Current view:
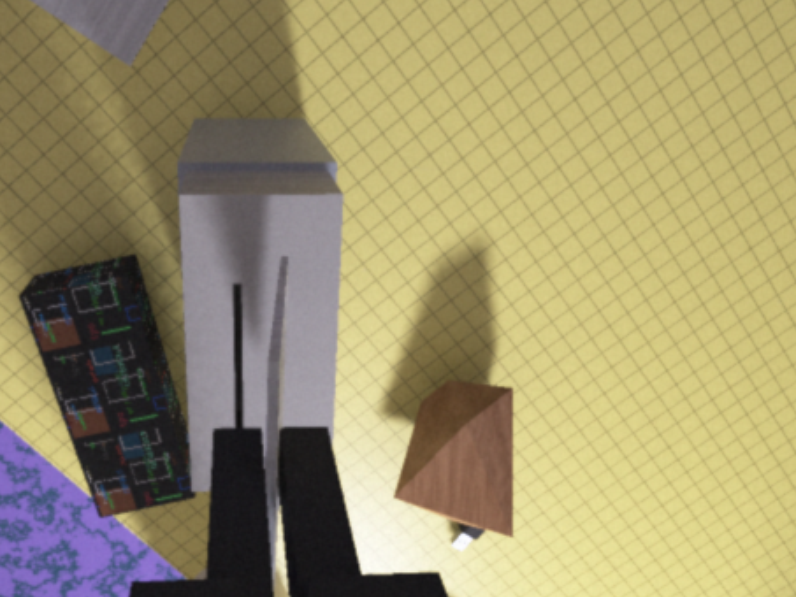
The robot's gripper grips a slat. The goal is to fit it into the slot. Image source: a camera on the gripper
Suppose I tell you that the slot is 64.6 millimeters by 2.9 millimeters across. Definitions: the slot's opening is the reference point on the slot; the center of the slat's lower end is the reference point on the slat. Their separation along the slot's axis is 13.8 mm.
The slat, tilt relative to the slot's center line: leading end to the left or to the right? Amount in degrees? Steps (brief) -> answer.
Leading end at (281, 357)
50 mm back along its center line: (275, 437)
If it were straight, that would be at (295, 450)
The difference has a component of 18.9 px to the left
At about 4.18 px/mm, that's 18.9 / 4.18 = 4.5 mm
Its tail end leans asin(4.5 / 50) = 5° that way, so its leading end points to the right
Answer: Right, 5°

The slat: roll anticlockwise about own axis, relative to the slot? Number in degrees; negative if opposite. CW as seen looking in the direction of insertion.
-1

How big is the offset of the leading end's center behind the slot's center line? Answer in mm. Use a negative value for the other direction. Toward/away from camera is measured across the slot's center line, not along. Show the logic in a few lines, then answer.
Leading end at (281, 357), slot at (238, 375)
Gap along the axis ≈ 13.8 mm
Pushed straight in, it lands at (278, 338)
Its miss has a component of 33.7 px toward the viewer
Scale that way ≈ 2.74 px/mm
Offset = 33.7 / 2.74 = 12.3 mm
Answer: -12.3

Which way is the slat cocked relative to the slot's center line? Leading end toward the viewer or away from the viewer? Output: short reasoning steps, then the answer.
Leading end at (281, 357)
50 mm back along its center line: (275, 437)
If it were straight, that would be at (295, 450)
The difference has a component of 13.6 px toward the viewer
At about 3.56 px/mm, that's 13.6 / 3.56 = 3.8 mm
Its tail end leans asin(3.8 / 50) = 4° that way, so its leading end points away from the viewer
Answer: Away

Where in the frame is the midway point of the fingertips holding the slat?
(269, 453)

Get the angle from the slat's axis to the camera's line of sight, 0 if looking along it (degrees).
23°

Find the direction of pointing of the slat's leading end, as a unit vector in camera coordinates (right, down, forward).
[0.01, -0.28, 0.96]
